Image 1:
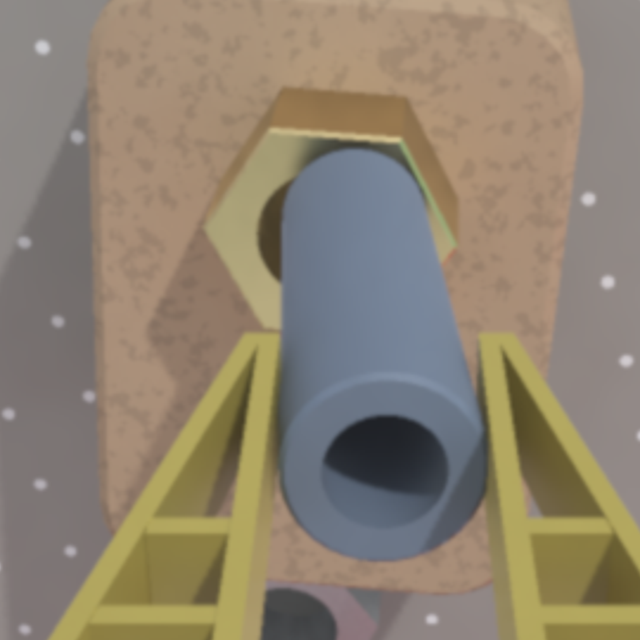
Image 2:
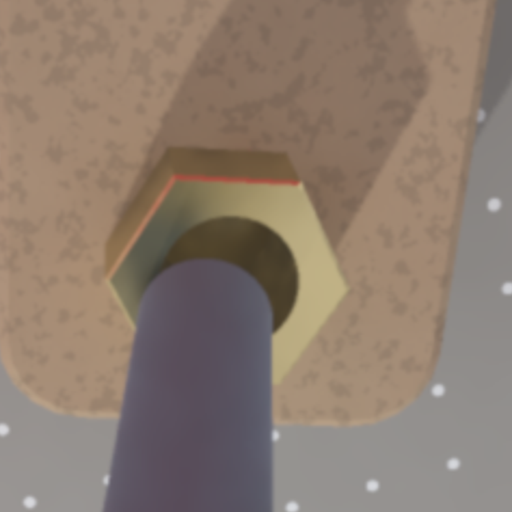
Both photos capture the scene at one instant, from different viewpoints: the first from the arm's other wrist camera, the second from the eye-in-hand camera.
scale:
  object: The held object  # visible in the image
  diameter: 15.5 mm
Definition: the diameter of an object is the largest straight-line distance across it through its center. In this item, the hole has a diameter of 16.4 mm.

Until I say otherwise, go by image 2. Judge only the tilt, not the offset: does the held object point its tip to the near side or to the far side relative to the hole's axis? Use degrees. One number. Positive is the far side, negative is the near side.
-5
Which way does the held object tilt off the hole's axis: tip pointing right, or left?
right
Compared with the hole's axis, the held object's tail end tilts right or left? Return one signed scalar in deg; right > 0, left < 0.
-7
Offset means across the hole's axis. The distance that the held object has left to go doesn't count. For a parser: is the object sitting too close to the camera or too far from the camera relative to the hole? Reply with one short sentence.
It is too far from the camera.
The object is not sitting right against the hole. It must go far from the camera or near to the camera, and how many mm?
Near to the camera, by 2.8 mm.
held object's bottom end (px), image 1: [354, 218]
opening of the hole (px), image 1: [329, 238]
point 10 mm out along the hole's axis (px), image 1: [322, 278]
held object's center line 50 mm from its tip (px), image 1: [378, 417]
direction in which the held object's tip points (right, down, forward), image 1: [-0.05, -0.37, 0.93]
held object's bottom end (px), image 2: [205, 321]
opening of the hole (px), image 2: [229, 285]
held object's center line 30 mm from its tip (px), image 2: [193, 458]
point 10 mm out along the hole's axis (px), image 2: [236, 315]
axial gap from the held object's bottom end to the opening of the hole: 2.2 mm
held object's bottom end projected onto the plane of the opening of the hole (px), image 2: [203, 314]
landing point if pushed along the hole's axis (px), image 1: [355, 210]
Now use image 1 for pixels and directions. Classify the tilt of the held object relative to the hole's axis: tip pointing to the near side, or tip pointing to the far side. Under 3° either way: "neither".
far side
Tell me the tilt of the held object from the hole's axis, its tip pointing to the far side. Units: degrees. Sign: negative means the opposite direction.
+7
